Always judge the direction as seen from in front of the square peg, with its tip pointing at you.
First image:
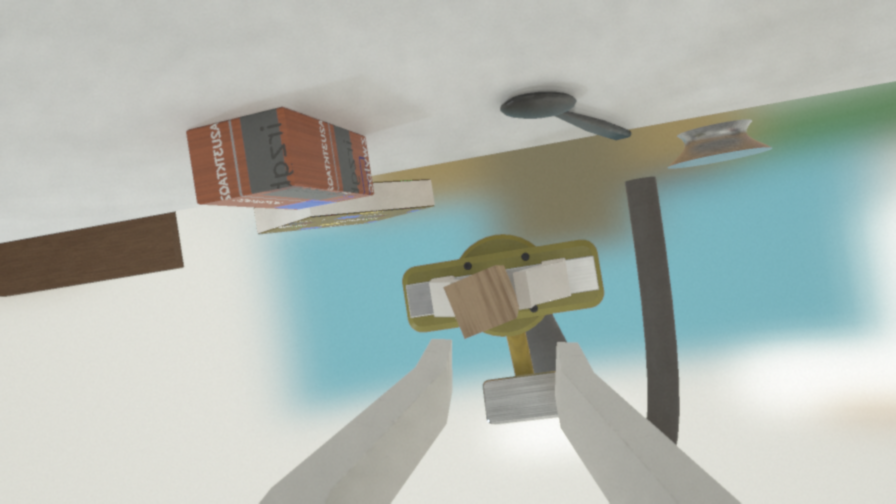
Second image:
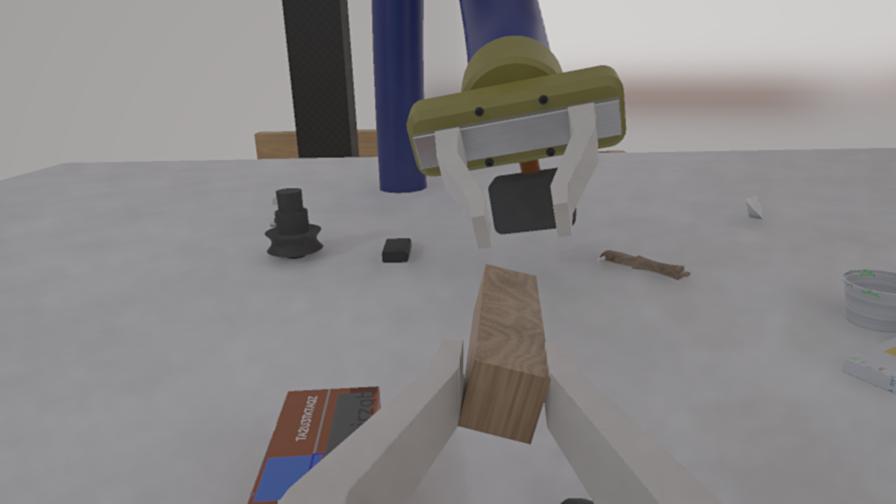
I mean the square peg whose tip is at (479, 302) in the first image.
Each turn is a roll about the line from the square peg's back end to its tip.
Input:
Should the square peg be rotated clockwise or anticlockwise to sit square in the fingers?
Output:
clockwise
